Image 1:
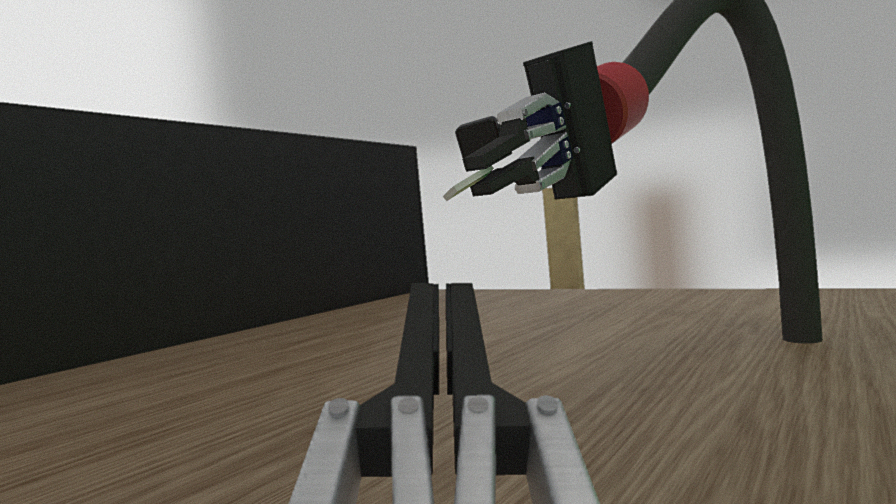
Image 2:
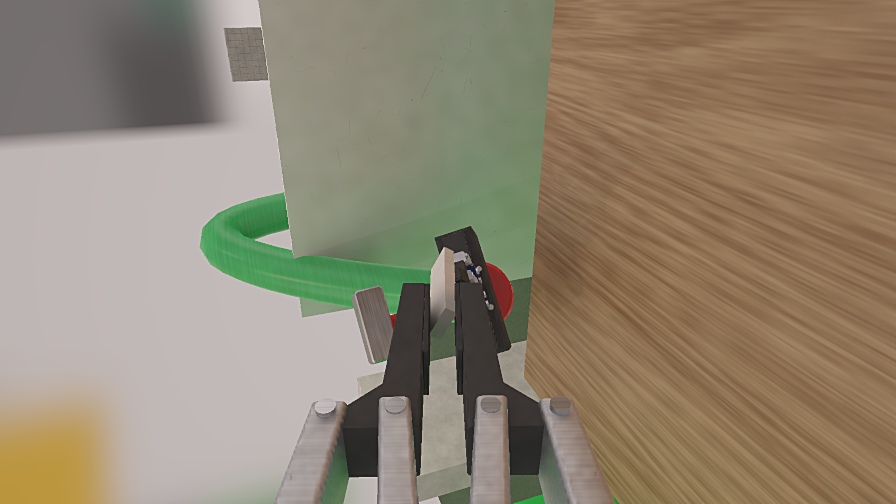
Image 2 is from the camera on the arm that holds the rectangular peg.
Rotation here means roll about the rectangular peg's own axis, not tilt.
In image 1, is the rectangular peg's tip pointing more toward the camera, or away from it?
Toward

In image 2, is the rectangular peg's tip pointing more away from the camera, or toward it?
Away

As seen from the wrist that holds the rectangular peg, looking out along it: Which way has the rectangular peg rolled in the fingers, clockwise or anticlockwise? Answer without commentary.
Clockwise

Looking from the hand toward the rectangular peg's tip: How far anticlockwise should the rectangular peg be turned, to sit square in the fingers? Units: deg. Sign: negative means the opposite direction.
28.1
